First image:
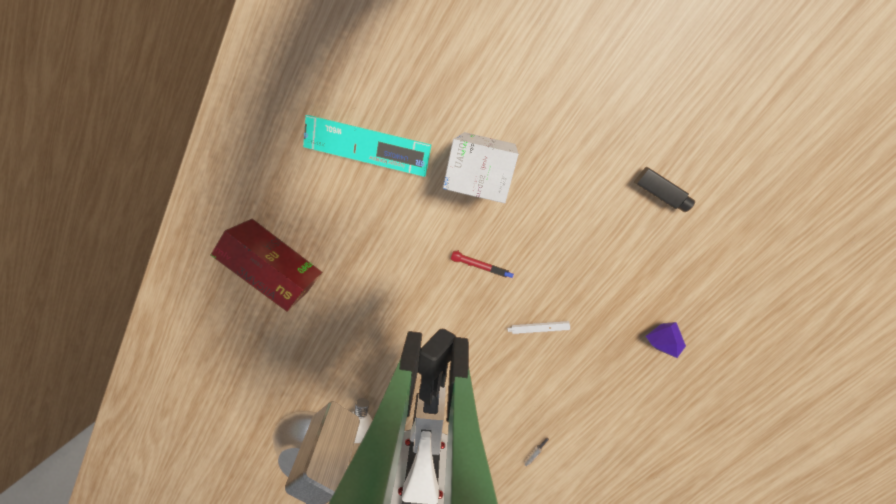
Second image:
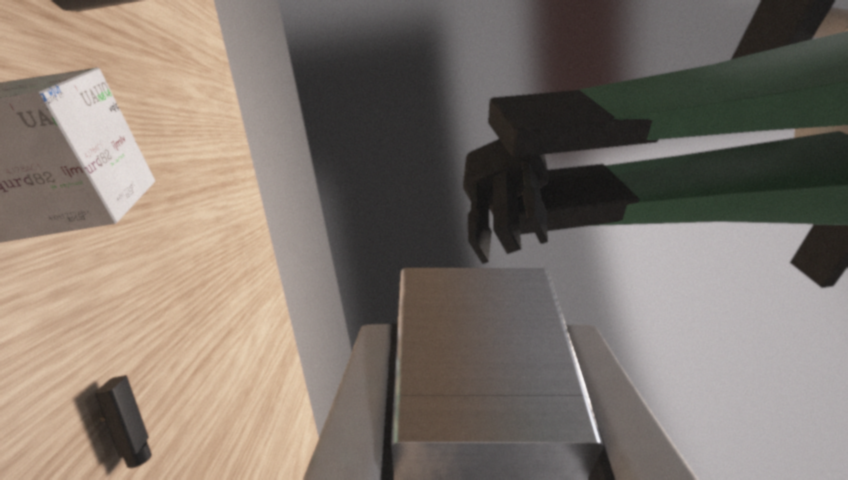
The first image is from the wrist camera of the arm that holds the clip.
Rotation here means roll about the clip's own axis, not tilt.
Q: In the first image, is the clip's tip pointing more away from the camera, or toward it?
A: away
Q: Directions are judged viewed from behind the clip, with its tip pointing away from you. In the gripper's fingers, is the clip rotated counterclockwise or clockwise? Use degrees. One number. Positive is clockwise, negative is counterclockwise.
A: 29
